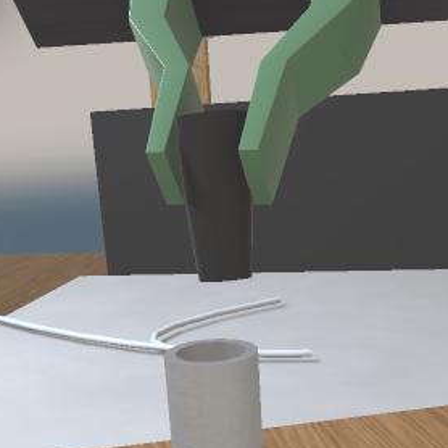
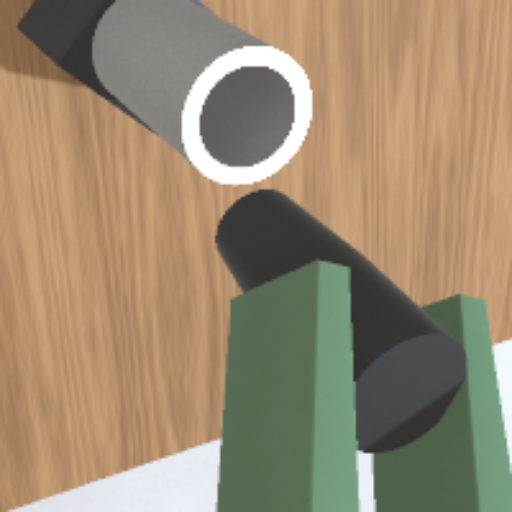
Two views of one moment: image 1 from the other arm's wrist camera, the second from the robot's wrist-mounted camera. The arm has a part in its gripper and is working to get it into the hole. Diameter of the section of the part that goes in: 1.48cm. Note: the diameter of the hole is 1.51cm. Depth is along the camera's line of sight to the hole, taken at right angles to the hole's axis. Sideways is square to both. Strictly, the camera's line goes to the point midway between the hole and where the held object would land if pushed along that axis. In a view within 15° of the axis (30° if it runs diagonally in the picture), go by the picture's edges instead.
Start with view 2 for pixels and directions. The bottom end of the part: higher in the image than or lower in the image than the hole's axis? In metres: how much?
0.0111 m lower
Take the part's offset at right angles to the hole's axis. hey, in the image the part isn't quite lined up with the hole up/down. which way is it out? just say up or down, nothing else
down
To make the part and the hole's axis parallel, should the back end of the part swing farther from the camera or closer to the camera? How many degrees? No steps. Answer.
5° closer
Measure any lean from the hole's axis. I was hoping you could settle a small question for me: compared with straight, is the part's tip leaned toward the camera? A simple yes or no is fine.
Yes
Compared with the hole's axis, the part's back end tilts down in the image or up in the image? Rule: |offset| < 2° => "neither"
down
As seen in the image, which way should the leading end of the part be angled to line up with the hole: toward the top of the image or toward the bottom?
bottom
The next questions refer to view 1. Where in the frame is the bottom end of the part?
[225, 279]
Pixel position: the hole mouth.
[210, 351]
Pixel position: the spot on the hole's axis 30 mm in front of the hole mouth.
[200, 209]
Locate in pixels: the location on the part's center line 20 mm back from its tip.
[217, 185]
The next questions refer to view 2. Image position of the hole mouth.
[248, 117]
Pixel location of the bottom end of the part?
[256, 228]
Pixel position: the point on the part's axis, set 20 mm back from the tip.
[334, 316]
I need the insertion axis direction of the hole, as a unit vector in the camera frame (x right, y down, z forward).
[-0.42, -0.39, 0.82]
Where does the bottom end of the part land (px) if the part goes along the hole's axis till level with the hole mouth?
[213, 190]
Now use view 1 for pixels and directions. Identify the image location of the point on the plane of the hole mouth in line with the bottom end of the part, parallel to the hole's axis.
[229, 337]
